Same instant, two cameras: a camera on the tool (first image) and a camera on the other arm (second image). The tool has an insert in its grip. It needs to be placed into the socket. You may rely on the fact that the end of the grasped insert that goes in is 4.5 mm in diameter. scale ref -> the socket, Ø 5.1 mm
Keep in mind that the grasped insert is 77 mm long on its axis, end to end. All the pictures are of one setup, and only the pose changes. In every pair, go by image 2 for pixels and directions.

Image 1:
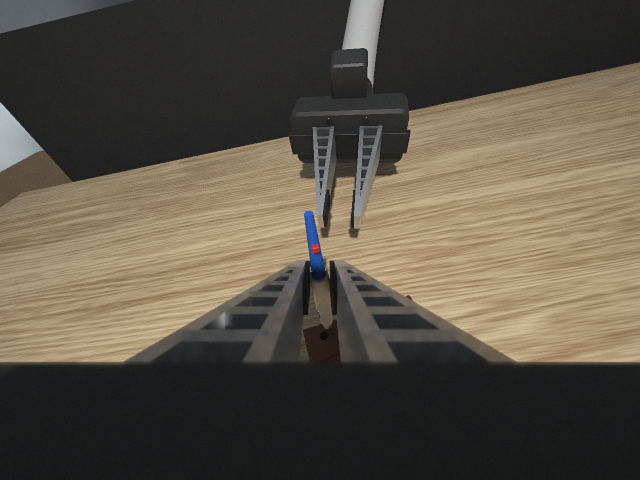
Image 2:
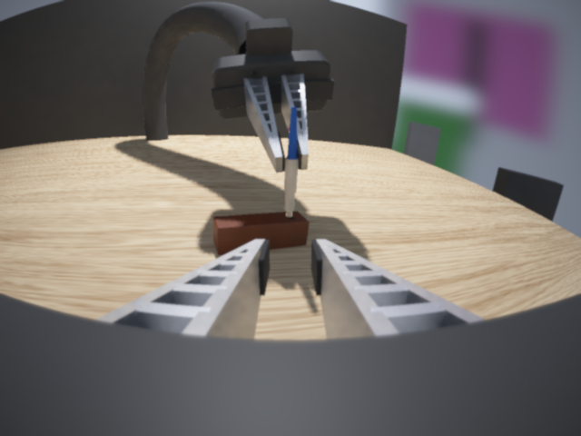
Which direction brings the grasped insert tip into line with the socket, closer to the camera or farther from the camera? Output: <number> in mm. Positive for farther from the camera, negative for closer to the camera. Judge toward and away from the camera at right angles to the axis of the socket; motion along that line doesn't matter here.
4.5
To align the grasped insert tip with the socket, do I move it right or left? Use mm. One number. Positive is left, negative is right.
-1.8
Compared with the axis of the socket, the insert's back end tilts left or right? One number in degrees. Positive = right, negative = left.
-3
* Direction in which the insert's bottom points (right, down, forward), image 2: [-0.04, 0.90, 0.43]

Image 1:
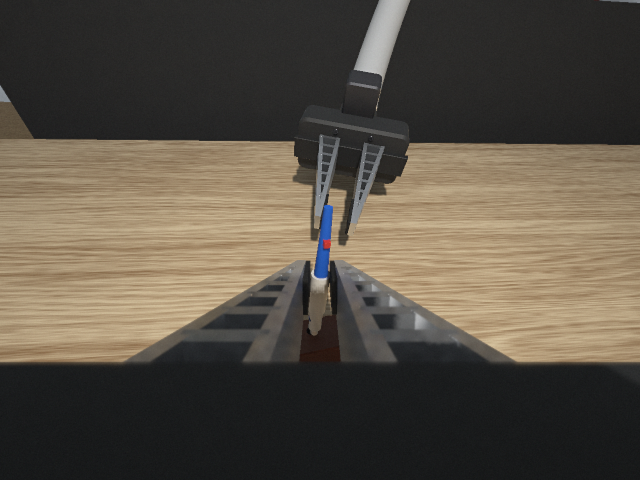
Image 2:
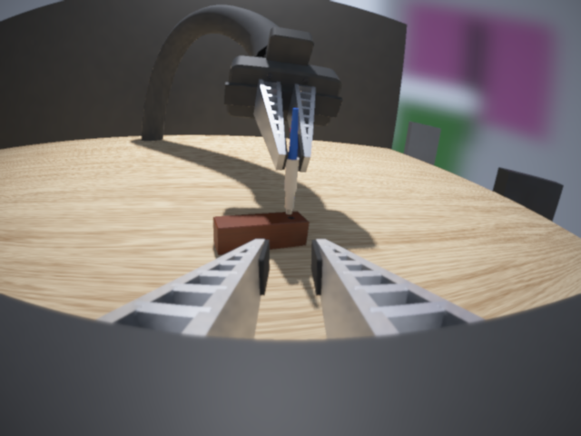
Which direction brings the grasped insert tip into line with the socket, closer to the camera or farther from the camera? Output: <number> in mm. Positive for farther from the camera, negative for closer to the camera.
-2.2
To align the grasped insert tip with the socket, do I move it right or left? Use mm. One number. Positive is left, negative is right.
-2.2
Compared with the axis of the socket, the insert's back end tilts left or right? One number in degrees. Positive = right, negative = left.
-2
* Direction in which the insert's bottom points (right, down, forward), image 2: [-0.06, 0.88, 0.48]

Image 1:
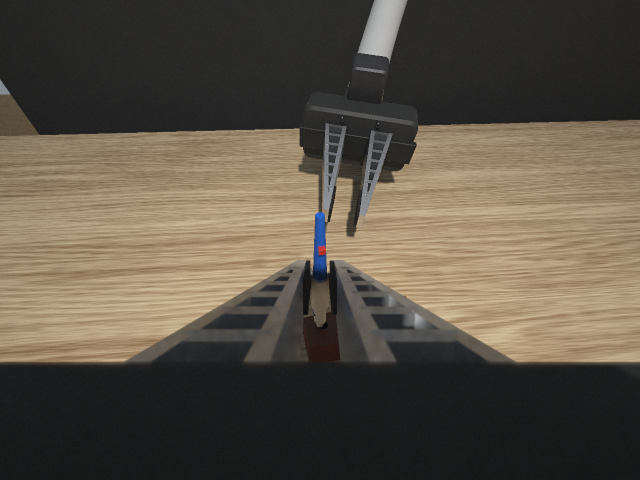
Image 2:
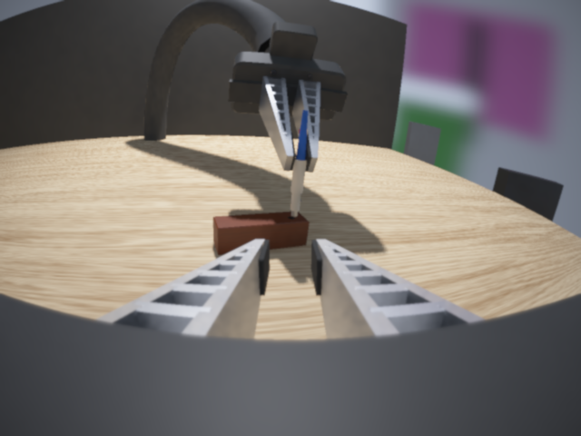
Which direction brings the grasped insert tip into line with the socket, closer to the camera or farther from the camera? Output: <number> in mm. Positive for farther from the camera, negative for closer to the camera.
-0.5
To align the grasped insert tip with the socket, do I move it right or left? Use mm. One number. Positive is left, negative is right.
1.9
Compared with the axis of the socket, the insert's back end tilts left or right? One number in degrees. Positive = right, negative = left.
0
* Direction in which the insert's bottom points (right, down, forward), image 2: [-0.10, 0.92, 0.39]

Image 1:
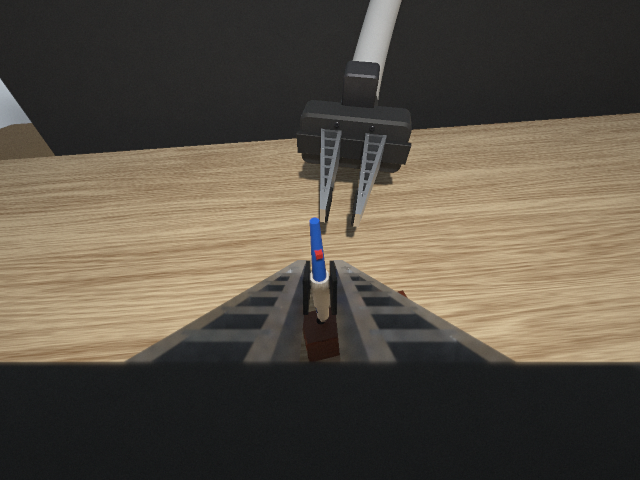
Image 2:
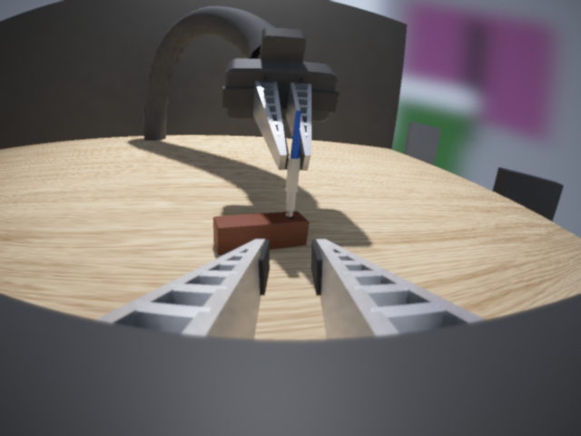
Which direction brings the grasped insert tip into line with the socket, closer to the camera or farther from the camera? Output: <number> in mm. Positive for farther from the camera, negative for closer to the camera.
0.3
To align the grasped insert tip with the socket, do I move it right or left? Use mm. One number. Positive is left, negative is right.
-1.6
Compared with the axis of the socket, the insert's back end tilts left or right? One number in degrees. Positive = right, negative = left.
-1
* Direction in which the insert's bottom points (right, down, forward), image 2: [-0.08, 0.96, 0.28]

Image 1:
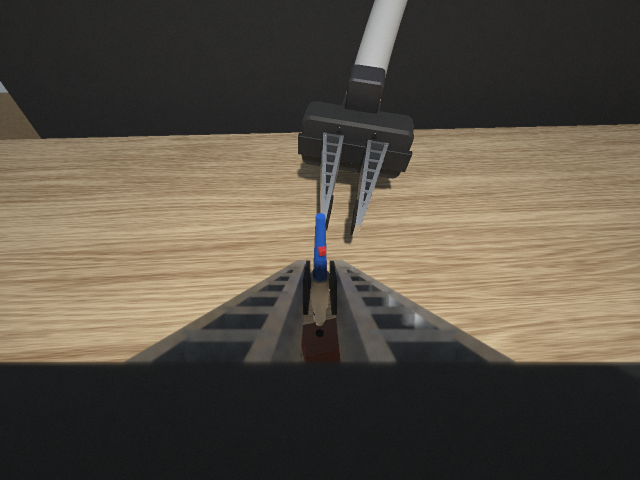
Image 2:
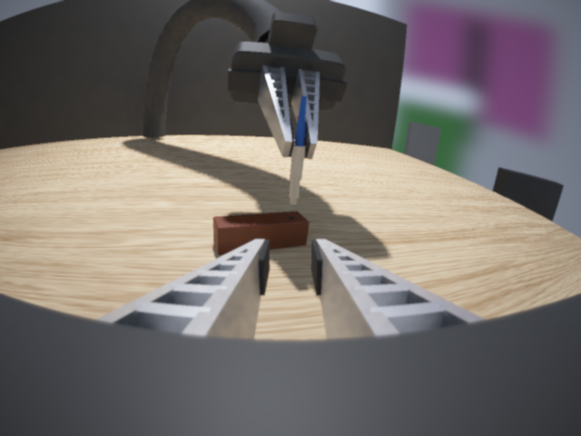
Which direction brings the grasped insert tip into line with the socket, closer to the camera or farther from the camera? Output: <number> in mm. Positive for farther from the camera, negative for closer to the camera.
0.3
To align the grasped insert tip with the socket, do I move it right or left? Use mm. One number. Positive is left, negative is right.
0.1
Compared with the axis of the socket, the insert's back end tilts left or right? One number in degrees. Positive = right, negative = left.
0
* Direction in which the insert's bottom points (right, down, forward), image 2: [-0.09, 0.92, 0.38]
